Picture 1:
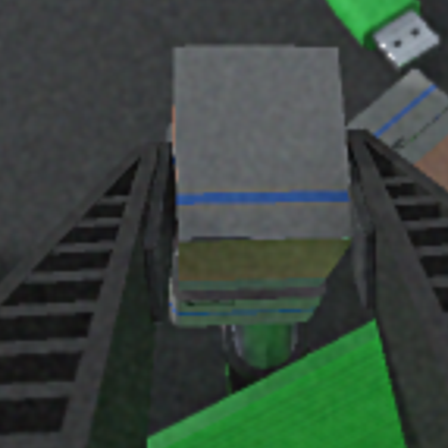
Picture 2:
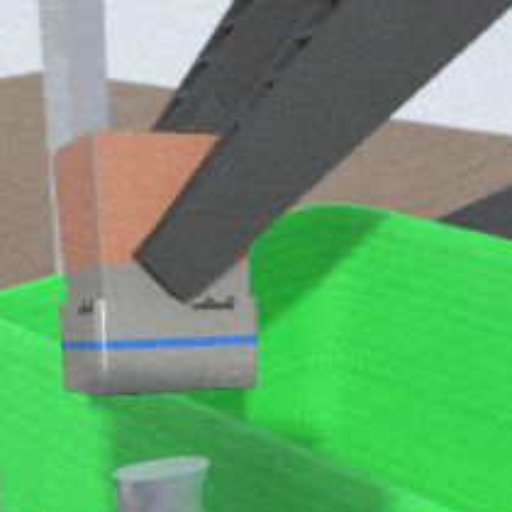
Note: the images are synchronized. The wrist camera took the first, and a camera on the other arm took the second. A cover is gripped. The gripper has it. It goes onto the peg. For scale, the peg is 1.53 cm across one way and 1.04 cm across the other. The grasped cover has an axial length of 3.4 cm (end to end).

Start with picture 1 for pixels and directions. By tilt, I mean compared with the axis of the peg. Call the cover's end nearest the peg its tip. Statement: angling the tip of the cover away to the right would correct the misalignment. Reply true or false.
true

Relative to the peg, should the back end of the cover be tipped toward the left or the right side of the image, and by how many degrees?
Toward the left side, 6.6 degrees

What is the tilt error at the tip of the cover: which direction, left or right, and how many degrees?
Left, 6.6°

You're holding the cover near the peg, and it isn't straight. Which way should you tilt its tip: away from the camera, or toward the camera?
toward

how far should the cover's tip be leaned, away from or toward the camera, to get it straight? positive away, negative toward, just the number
-6.6°

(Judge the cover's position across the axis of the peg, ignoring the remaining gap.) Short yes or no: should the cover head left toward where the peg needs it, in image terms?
No

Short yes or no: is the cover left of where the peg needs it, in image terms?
Yes
